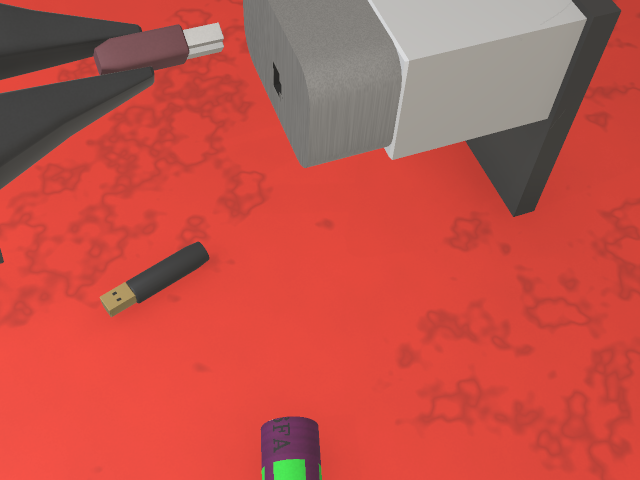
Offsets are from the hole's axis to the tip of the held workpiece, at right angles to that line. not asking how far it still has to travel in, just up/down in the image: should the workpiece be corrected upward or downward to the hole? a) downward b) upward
a
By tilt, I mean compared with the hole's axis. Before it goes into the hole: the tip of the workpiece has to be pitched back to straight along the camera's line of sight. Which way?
Toward the lens
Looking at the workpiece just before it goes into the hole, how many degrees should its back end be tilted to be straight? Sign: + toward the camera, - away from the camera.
-8°
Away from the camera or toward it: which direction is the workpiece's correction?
Toward the camera.
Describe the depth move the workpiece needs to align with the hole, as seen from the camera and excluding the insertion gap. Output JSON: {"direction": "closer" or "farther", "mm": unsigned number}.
{"direction": "closer", "mm": 32.4}
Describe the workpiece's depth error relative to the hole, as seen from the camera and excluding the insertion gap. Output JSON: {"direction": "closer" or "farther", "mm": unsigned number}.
{"direction": "farther", "mm": 32.4}
